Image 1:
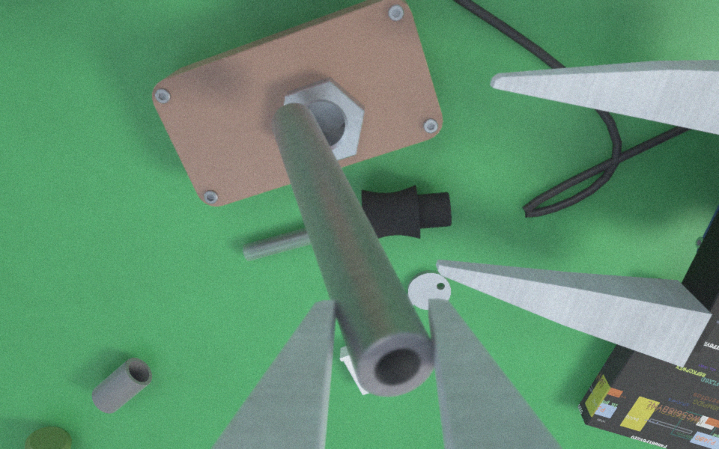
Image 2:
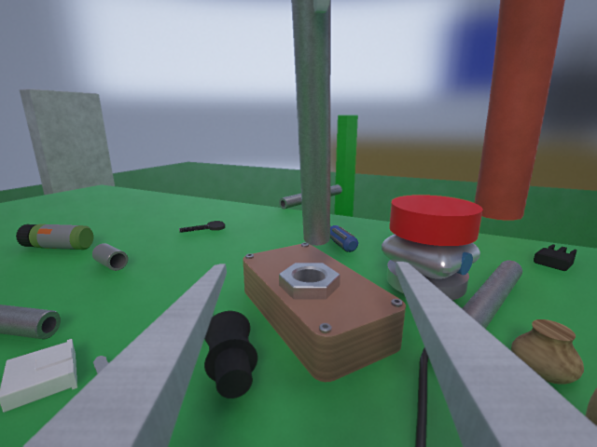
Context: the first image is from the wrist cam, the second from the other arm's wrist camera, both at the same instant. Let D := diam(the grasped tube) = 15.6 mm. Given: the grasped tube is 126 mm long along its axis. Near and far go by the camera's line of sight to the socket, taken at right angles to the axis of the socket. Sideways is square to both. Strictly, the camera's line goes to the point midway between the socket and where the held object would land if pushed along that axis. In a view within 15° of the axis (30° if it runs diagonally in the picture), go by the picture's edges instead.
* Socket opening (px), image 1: (321,126)
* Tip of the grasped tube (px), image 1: (293,124)
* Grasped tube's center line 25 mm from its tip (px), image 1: (305,151)
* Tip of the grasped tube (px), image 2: (316,237)
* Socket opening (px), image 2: (309,273)
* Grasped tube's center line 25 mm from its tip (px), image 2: (316,200)
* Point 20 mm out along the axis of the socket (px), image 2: (309,241)
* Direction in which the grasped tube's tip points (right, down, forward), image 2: [0.05, 0.83, 0.55]
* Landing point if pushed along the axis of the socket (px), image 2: (316,267)
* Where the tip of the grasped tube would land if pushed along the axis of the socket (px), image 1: (299,110)
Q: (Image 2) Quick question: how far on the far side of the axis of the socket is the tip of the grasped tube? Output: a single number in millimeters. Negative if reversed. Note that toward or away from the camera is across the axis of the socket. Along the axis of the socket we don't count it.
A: 9.3
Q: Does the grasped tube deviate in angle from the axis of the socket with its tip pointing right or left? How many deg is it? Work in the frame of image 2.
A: 2° right
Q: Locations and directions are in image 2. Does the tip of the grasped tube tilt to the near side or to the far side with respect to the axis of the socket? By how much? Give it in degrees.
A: 16° to the far side
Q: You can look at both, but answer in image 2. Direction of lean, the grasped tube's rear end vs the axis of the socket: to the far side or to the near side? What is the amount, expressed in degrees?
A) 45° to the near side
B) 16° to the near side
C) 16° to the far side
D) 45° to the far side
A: B
